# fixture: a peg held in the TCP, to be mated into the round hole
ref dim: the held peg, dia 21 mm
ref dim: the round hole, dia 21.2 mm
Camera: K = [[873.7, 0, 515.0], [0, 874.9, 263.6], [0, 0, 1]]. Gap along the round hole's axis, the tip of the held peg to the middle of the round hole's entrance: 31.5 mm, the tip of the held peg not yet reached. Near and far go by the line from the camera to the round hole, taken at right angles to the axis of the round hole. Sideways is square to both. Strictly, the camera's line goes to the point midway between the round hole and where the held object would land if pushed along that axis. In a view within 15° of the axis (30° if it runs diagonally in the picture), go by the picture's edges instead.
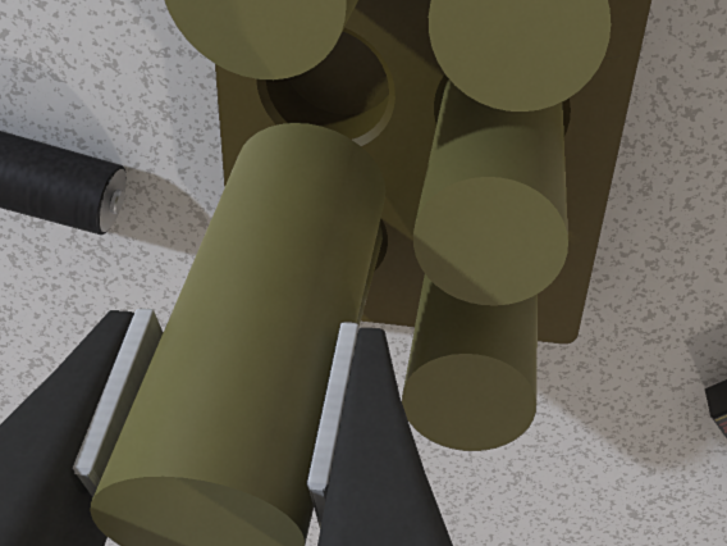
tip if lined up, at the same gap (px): (281, 182)
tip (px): (311, 182)
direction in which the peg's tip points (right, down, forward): [0.05, -0.72, 0.69]
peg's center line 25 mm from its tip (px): (268, 318)
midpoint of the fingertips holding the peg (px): (258, 347)
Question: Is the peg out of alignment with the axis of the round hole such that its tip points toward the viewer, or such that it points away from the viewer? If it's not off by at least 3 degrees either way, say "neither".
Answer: toward
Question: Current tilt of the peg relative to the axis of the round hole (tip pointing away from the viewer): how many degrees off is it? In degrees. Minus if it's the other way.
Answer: -10
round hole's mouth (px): (326, 89)
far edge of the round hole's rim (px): (304, 138)
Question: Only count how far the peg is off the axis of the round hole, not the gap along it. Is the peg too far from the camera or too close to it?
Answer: Too close to the camera, by 2.1 mm.
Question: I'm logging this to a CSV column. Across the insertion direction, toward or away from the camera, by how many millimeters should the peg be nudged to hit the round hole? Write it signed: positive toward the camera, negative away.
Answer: -2.1
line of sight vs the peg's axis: 44 degrees
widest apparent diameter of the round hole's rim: 129 px
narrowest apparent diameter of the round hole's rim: 109 px
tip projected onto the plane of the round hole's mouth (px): (351, 89)
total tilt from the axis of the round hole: 11 degrees
